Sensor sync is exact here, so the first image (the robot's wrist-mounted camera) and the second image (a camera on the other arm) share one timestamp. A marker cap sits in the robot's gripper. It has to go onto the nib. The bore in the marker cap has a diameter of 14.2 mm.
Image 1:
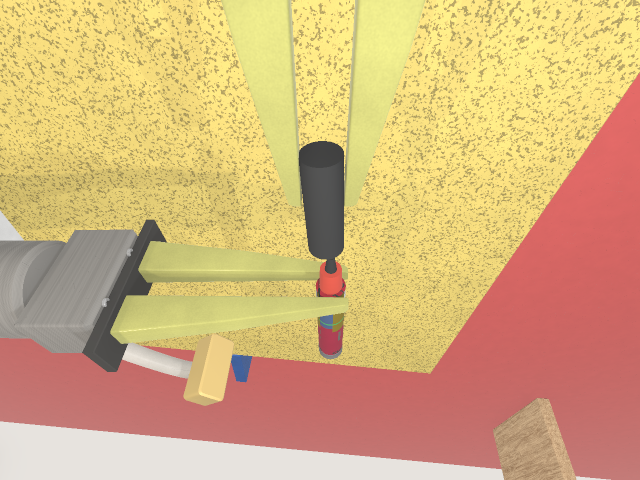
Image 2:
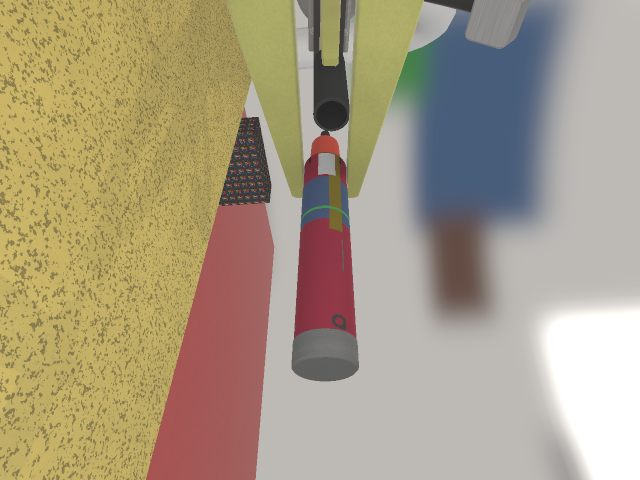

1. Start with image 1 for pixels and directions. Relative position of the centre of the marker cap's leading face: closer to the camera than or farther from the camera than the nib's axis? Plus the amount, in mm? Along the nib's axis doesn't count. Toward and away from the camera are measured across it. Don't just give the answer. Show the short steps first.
Image 1: leading end at (326,246), nib at (330,257)
Image 2: leading end at (331,115), nib at (325,134)
Let g be the gap along the axis, d the offset away from image 1's camera, and s the offset to the right in image 1
s ≈ -2.3 mm
In image 1 it looks 5.2 mm out along the axis: 0.63 g + 0.78 d + 0.01 s = 5.2
In image 2 it looks 3.0 mm across the axis (right is positive): -1.0 d - 0.02 s = 3.0
Solving: g = 11.9 mm, d = -3.0 mm
So: 3.0 mm closer
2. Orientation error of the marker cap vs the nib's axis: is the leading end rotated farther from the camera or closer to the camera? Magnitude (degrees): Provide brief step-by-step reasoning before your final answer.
Leading end at (326,246)
50 mm back along its center line: (321,156)
If it were straight, that would be at (325,157)
The difference has a component of 1.3 px farther from the camera
At about 1.63 px/mm, that's 1.3 / 1.63 = 0.8 mm
Its tail end leans asin(0.8 / 50) = 1° that way, so its leading end points closer to the camera
So: 1 deg closer
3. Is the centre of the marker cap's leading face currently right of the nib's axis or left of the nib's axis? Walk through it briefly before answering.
Leading end at (326,246), nib at (330,257)
Gap along the axis ≈ 11.9 mm
Pushed straight on, it lands at (326,261)
Its miss has a component of 4.5 px left
Scale that way ≈ 1.99 px/mm
Offset = 4.5 / 1.99 = 2.3 mm
So: left
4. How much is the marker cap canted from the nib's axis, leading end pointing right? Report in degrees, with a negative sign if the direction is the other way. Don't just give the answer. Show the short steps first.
Leading end at (326,246)
50 mm back along its center line: (321,156)
If it were straight, that would be at (325,157)
The difference has a component of 4.0 px left
At about 2.71 px/mm, that's 4.0 / 2.71 = 1.5 mm
Its tail end leans asin(1.5 / 50) = 2° that way, so its leading end points right
So: 2
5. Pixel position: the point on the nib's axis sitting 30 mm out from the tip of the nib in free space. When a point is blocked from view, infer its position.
(331,214)
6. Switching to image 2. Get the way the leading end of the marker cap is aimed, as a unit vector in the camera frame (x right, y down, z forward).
[0.02, 0.79, -0.61]
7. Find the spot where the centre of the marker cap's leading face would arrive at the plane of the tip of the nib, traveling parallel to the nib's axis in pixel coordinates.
(332,129)
